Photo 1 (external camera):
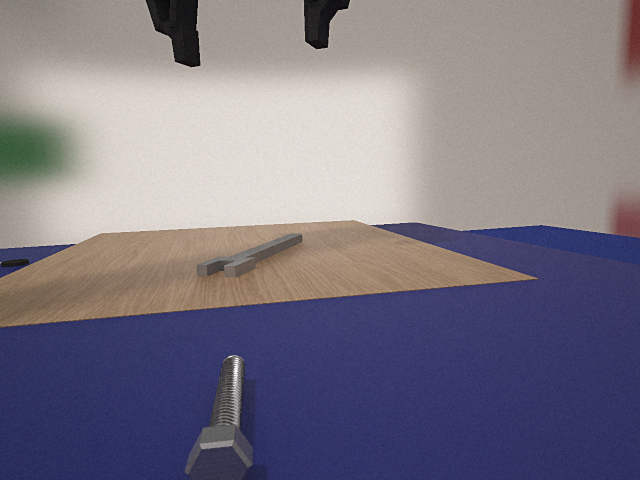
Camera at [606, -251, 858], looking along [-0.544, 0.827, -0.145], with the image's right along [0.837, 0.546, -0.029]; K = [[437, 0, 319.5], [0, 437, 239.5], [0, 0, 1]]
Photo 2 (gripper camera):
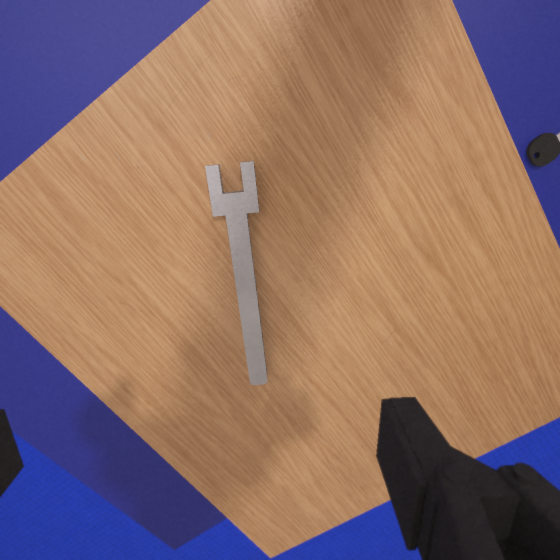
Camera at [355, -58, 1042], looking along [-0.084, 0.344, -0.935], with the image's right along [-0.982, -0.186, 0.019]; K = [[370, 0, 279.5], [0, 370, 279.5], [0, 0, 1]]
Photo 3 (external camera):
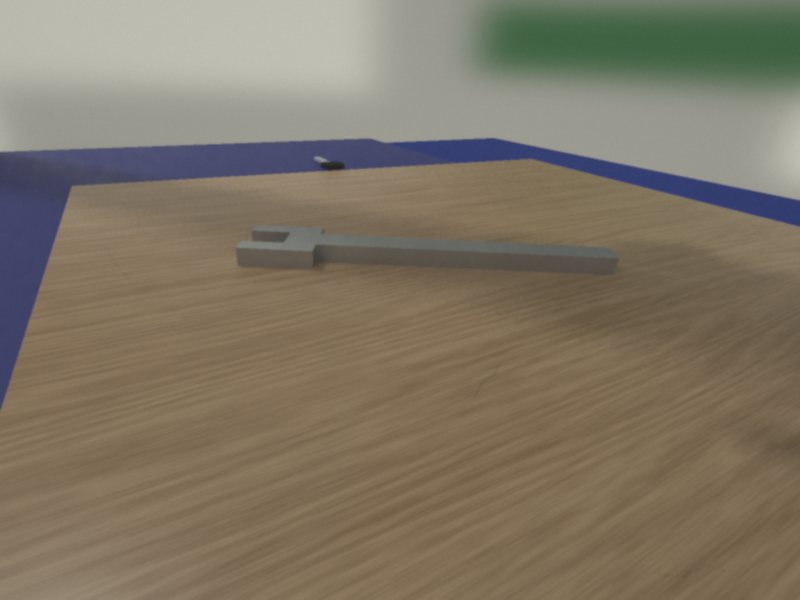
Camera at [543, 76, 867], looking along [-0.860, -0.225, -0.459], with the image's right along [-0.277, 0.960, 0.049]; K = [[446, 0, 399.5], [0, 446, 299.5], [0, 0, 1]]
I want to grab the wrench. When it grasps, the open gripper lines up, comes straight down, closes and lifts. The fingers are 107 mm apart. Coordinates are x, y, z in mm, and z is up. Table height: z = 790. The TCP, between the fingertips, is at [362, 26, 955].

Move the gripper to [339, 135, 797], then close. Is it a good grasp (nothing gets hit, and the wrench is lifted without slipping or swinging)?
No.

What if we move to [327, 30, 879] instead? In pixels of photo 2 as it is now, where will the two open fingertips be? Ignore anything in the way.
[188, 338] and [402, 333]

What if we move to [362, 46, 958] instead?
[12, 498] and [363, 487]

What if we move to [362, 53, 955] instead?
[20, 504] and [354, 494]

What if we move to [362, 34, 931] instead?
[60, 407] and [354, 398]

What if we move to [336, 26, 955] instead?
[106, 449] and [460, 439]

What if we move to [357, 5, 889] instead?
[121, 291] and [362, 285]
